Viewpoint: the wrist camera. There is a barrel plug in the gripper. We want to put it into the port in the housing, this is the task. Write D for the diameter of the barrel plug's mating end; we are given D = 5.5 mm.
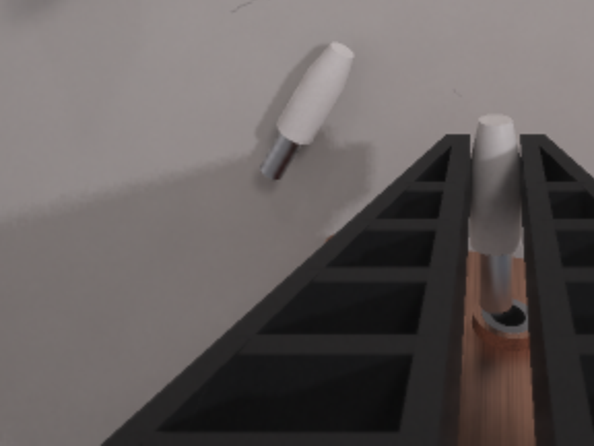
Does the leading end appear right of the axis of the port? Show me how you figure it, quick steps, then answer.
Leading end at [496, 308], port at [508, 314]
Gap along the axis ≈ 2.3 mm
Pushed straight in, it lands at [494, 321]
Its miss has a component of 12.9 px left
Scale that way ≈ 5.95 px/mm
Offset = 12.9 / 5.95 = 2.2 mm
Answer: no
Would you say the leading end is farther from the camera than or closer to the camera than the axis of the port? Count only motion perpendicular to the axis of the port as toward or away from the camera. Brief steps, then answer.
Leading end at [496, 308], port at [508, 314]
Gap along the axis ≈ 2.3 mm
Pushed straight in, it lands at [494, 321]
Its miss has a component of 9.7 px closer to the camera
Scale that way ≈ 3.78 px/mm
Offset = 9.7 / 3.78 = 2.6 mm
Answer: closer
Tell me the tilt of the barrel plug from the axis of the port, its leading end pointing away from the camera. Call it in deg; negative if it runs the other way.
-4
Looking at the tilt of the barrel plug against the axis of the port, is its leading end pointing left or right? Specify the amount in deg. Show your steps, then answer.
Leading end at [496, 308]
30 mm back along its center line: [495, 129]
If it were straight, that would be at [521, 136]
The difference has a component of 27.5 px left
At about 6.02 px/mm, that's 27.5 / 6.02 = 4.6 mm
Its rear end leans asin(4.6 / 30) = 9° that way, so its leading end points right
Answer: 9° right
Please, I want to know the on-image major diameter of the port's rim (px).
36
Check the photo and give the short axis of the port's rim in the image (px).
22
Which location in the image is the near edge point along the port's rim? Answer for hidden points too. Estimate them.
[506, 326]
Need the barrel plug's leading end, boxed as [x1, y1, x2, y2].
[484, 302, 507, 315]
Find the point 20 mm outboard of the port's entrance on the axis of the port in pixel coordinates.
[525, 202]
